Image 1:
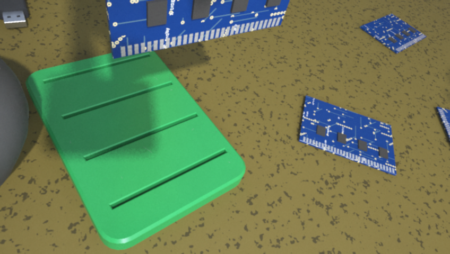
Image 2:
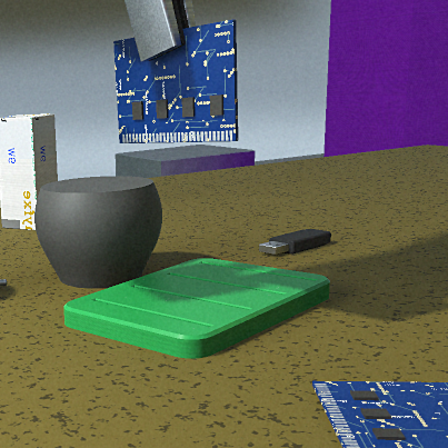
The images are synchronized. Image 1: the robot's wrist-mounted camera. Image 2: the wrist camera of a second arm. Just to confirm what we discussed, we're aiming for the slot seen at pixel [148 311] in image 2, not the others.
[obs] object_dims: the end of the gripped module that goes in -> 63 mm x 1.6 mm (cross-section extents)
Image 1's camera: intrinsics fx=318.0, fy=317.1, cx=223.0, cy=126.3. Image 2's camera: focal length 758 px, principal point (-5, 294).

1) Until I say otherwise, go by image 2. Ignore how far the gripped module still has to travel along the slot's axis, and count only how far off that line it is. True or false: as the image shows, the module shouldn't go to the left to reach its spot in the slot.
False
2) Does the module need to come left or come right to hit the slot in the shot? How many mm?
Left, 12 mm
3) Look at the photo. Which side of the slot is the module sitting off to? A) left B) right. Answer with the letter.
B
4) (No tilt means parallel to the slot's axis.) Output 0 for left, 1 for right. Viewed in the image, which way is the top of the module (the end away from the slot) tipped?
0
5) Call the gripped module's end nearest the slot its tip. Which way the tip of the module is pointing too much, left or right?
It points too much to the right.
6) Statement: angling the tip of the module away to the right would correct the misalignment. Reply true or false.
false
